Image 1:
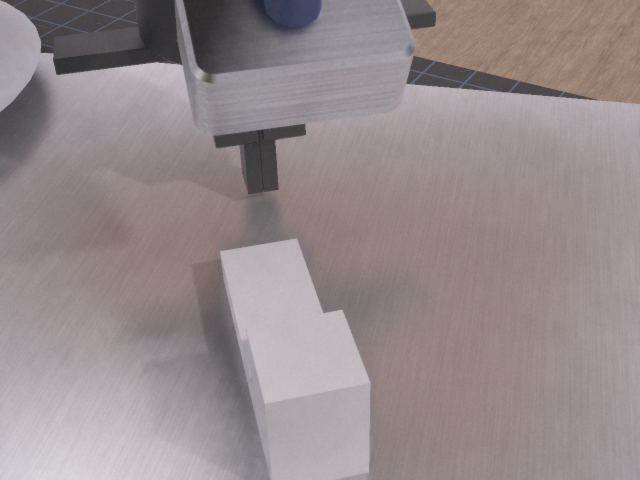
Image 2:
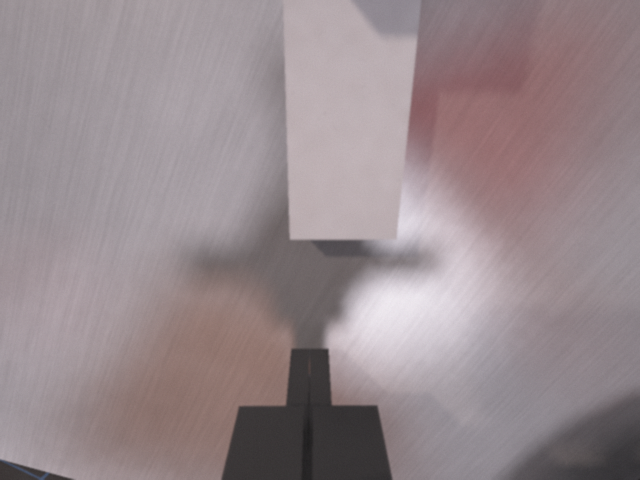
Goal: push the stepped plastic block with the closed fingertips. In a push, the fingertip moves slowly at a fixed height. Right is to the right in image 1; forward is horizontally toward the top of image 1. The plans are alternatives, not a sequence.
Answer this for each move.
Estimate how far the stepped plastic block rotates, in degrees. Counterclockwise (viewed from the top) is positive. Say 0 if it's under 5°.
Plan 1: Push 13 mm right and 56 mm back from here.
0
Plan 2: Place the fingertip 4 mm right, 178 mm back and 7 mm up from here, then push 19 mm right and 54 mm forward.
10
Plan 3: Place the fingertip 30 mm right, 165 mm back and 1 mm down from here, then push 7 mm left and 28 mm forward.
0
